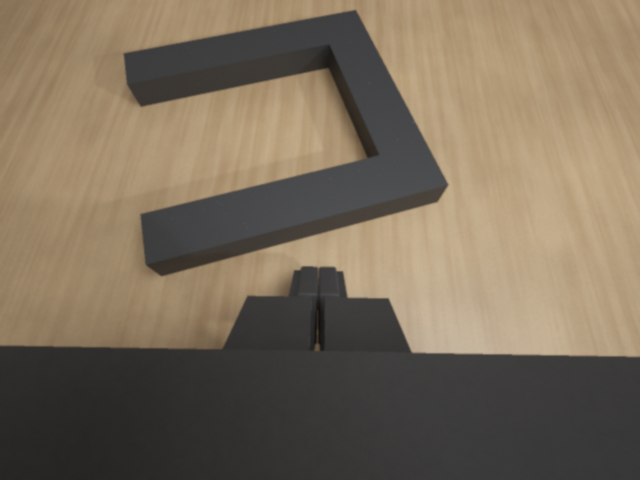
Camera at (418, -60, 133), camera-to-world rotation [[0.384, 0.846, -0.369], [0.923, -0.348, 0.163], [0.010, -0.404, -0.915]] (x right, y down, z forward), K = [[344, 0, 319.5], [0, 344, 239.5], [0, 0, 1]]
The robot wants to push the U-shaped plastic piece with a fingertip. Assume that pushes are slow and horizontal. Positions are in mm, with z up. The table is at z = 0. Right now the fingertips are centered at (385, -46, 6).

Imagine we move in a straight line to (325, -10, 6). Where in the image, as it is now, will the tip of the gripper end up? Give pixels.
(340, 141)

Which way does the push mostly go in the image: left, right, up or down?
up

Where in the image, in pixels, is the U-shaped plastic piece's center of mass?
(296, 118)

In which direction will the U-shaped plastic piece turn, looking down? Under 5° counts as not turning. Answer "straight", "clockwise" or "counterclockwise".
counterclockwise
